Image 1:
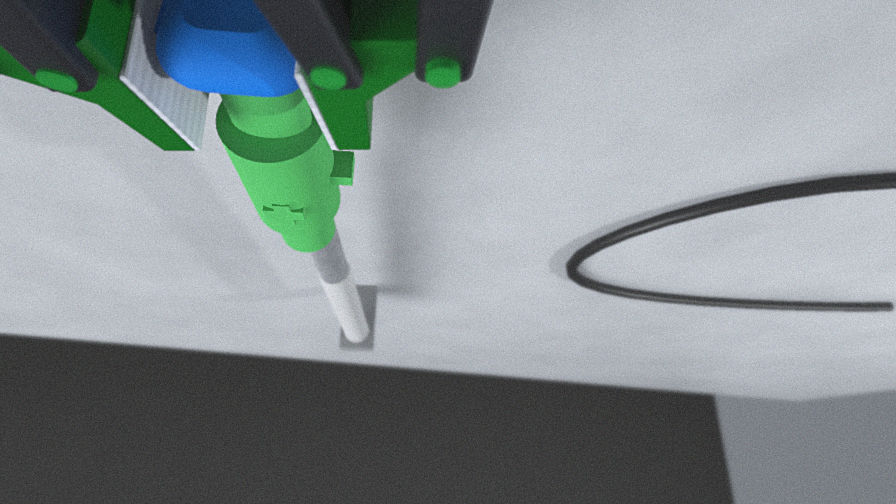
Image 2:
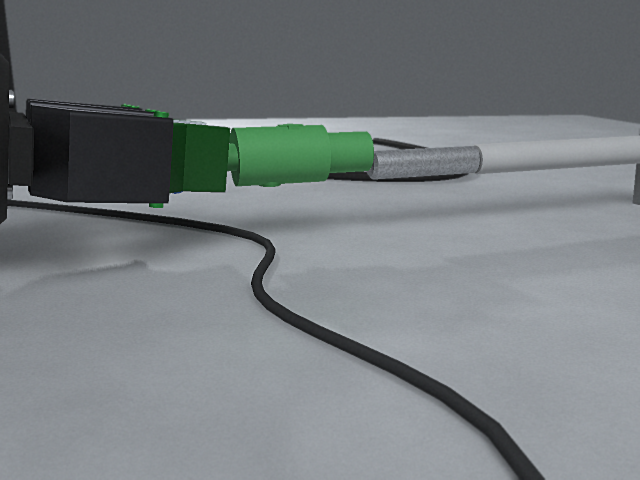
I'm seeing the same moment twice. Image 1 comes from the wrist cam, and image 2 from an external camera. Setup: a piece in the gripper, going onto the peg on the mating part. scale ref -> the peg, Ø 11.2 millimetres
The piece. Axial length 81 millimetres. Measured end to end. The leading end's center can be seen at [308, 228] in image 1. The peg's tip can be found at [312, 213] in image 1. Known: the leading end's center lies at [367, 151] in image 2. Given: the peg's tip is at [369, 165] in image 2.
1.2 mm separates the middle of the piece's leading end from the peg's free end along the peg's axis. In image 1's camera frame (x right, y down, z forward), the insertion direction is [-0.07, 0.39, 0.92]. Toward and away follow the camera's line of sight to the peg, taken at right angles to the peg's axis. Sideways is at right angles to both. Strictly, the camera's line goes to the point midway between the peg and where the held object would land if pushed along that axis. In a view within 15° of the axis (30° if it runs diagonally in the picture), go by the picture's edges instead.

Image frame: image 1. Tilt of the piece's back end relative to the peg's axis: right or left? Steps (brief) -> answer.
Leading end at [308, 228]
50 mm back along its center line: [274, 124]
If it were straight, that would be at [265, 123]
The difference has a component of 8.2 px right
At about 4.99 px/mm, that's 8.2 / 4.99 = 1.6 mm
Its back end leans asin(1.6 / 50) = 2° that way, so its leading end points left
So: Right
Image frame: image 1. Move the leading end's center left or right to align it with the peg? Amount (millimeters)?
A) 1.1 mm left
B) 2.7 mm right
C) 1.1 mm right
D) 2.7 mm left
B
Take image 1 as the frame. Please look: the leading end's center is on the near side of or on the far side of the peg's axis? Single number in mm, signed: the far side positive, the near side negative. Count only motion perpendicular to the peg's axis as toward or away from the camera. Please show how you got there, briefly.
Image 1: leading end at [308, 228], peg at [312, 213]
Image 2: leading end at [367, 151], peg at [369, 165]
Let g be the gap along the axis, d the offset away from image 1's camera, and s the offset to the right in image 1
s ≈ -2.7 mm
In image 1 it looks -3.9 mm out along the axis: 0.49 g + 0.87 d + 0.01 s = -3.9
In image 2 it looks 0.7 mm out along the axis: 0.92 g - 0.11 d + 0.38 s = 0.7
Solving: g = 1.3 mm, d = -5.2 mm
So: -5.2
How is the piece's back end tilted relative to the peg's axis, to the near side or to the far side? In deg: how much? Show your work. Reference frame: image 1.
Leading end at [308, 228]
50 mm back along its center line: [274, 124]
If it were straight, that would be at [265, 123]
The difference has a component of 3.3 px to the near side
At about 3.99 px/mm, that's 3.3 / 3.99 = 0.8 mm
Its back end leans asin(0.8 / 50) = 1° that way, so its leading end points to the far side
So: Near side, 1°
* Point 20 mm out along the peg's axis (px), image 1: [299, 178]
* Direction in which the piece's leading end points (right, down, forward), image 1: [-0.10, 0.39, 0.92]
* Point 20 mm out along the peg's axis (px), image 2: [321, 168]
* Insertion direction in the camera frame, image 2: [0.94, -0.09, 0.32]
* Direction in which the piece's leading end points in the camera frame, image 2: [0.96, -0.08, 0.28]
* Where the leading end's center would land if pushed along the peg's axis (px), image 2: [369, 151]
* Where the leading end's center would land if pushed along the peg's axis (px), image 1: [309, 230]
